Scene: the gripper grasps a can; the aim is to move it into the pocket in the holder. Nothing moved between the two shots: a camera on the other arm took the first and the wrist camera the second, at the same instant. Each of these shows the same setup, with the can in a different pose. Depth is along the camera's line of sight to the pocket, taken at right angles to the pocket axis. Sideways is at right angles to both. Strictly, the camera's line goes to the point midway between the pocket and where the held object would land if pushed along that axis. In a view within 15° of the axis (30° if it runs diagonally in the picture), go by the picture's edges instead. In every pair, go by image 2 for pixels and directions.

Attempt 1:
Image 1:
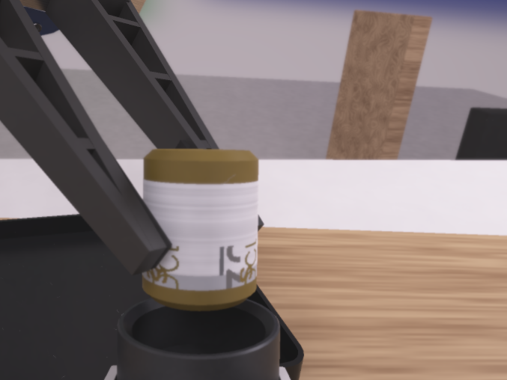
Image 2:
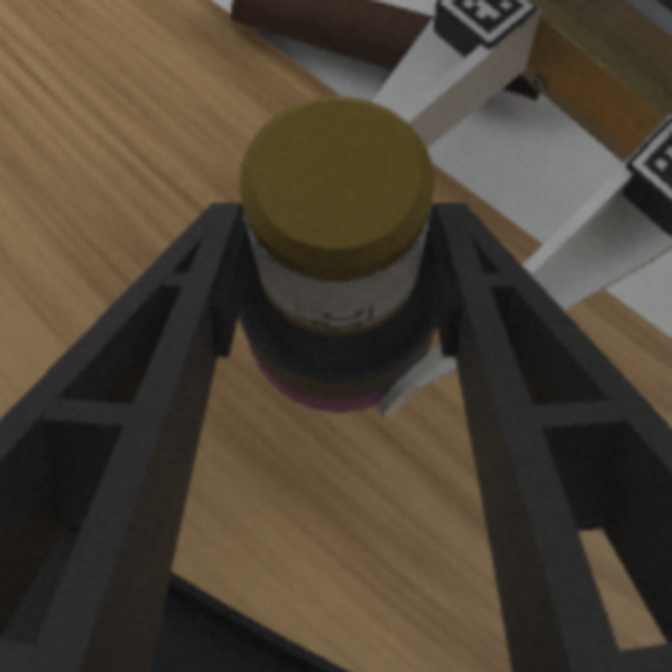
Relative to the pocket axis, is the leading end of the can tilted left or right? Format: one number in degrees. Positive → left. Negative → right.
0

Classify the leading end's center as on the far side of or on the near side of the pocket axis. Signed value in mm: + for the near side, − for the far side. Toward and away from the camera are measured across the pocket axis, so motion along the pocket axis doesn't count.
0.0

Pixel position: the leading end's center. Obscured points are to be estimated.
x=338, y=264

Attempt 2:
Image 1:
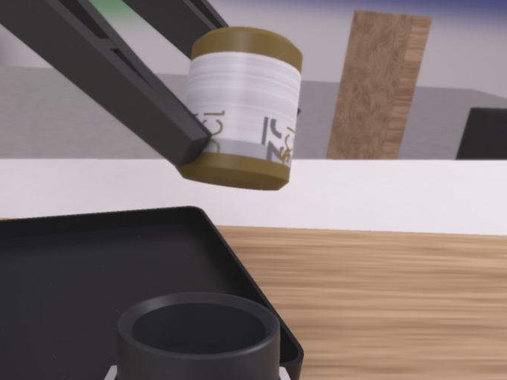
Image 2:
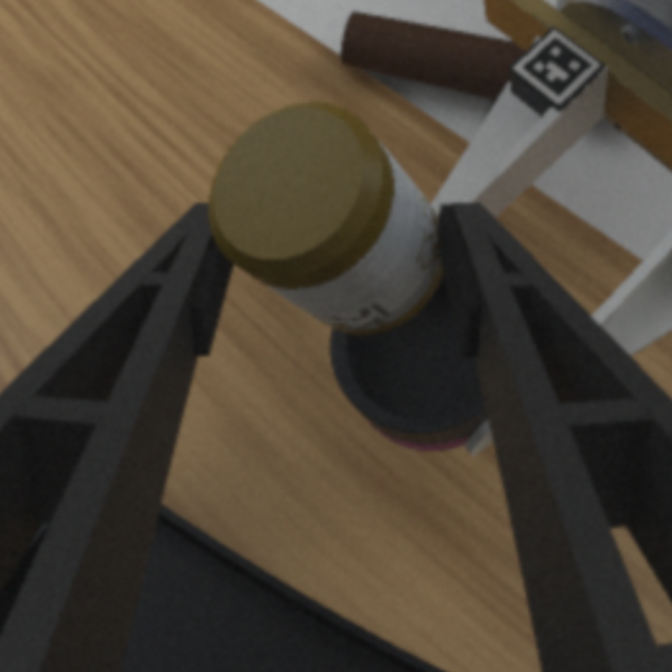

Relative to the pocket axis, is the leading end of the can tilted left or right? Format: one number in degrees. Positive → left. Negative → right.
-11

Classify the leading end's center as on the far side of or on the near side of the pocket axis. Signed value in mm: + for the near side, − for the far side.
-6.5

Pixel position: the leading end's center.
x=374, y=261

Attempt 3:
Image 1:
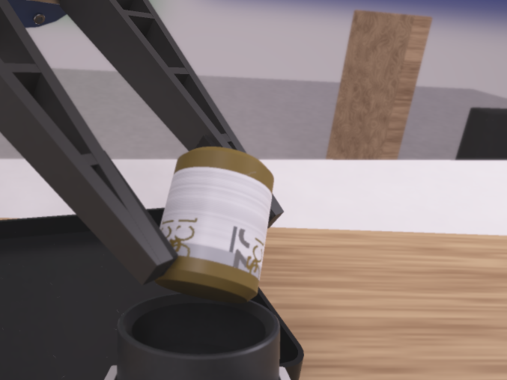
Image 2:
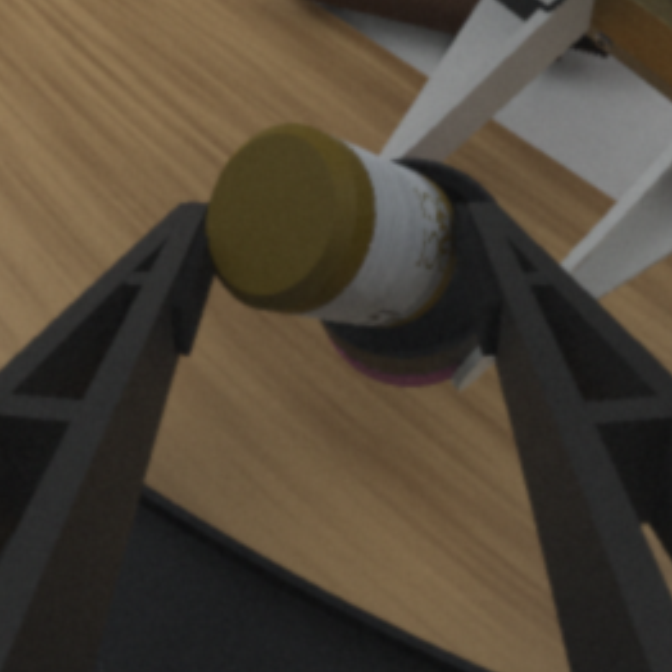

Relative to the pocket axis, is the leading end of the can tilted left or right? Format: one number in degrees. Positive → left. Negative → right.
-28

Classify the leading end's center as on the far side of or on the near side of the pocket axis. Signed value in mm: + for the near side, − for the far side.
1.0

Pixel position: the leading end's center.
x=393, y=249
